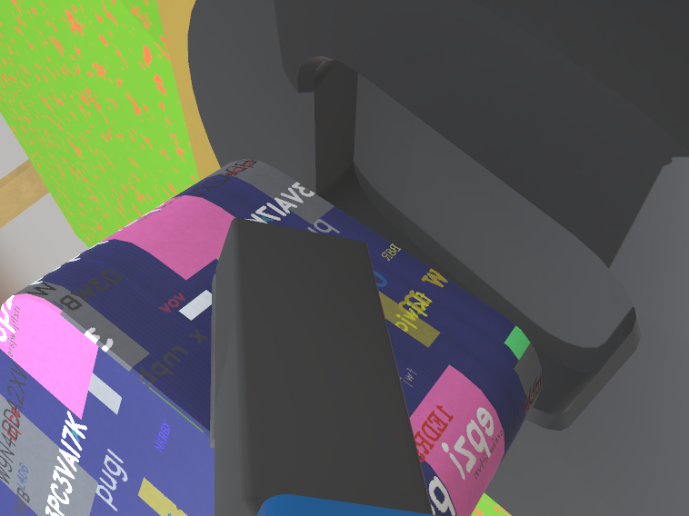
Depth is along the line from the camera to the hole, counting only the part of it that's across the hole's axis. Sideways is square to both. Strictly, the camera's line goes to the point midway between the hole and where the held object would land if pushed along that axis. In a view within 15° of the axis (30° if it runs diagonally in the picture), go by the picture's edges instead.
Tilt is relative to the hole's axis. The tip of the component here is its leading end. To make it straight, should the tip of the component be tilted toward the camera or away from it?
The tip should be tilted 30.4° toward the camera.
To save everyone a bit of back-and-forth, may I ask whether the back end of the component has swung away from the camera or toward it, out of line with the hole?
Toward
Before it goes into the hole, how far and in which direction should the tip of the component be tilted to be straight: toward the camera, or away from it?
30.4° toward the camera
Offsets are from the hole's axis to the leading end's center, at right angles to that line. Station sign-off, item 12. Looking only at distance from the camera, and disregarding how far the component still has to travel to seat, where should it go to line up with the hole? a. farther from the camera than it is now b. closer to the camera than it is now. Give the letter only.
a
